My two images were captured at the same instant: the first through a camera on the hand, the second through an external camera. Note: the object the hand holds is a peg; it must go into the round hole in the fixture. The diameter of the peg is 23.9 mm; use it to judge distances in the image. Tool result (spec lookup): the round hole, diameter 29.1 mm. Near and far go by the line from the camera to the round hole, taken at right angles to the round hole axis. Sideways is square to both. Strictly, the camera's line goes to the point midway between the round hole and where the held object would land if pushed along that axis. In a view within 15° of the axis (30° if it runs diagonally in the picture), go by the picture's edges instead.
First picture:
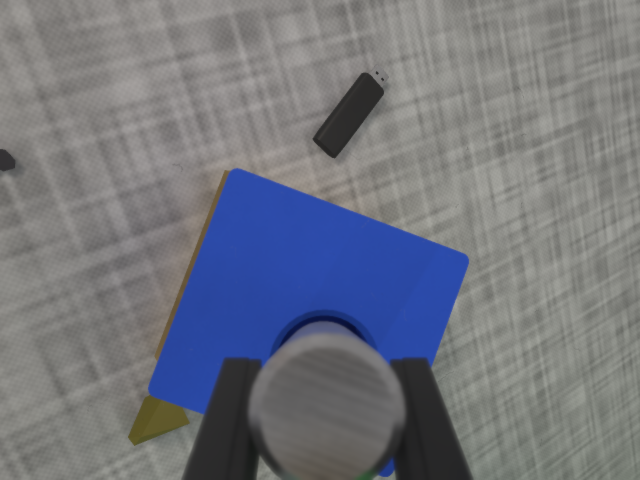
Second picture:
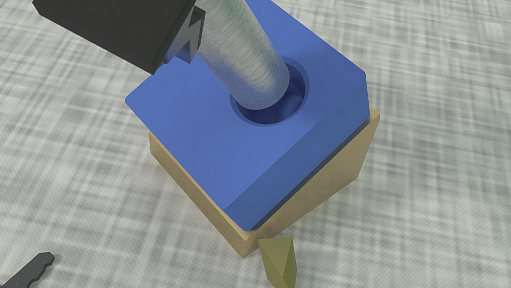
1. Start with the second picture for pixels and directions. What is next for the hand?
Tilt the peg's back end 7° to the right and 3° toward the viewer, pivoting on its tip. Then slide it straight in.
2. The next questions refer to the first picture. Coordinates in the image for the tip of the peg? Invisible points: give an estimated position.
(323, 362)
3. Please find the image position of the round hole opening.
(324, 365)
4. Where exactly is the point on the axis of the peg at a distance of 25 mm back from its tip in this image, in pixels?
(324, 373)
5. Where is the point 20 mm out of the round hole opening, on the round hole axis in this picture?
(330, 383)
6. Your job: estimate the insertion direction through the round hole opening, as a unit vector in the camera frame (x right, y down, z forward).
[-0.06, 0.01, 1.00]
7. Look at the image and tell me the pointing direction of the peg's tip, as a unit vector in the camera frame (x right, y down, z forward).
[0.00, 0.13, 0.99]
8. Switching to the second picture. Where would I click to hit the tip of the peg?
(262, 85)
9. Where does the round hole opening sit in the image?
(268, 89)
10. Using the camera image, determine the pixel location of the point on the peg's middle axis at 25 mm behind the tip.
(237, 51)
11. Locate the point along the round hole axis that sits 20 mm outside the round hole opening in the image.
(257, 63)
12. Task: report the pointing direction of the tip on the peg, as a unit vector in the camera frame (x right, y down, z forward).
[0.37, 0.38, 0.85]
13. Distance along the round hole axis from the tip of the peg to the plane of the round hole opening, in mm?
4 mm
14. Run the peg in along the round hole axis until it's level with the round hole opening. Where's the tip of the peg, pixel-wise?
(264, 89)
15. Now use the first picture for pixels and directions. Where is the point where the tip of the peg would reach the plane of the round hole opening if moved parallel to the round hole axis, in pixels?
(322, 360)
